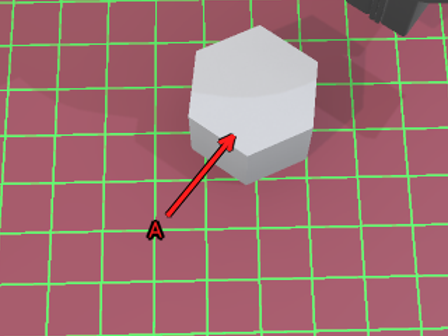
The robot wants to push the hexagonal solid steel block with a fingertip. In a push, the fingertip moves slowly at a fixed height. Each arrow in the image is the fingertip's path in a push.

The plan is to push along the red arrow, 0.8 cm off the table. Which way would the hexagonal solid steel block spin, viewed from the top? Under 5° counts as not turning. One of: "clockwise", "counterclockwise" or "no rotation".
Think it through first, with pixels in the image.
The push goes from [168, 214] to [232, 136].
In the image, it goes mostly up.
The center of mass is at [252, 106]. Projected to the push's height, it's at [252, 112].
The push's line passes through the center of mass.
Pushing up, through the center of mass, slides it with almost no turn.
Answer: no rotation
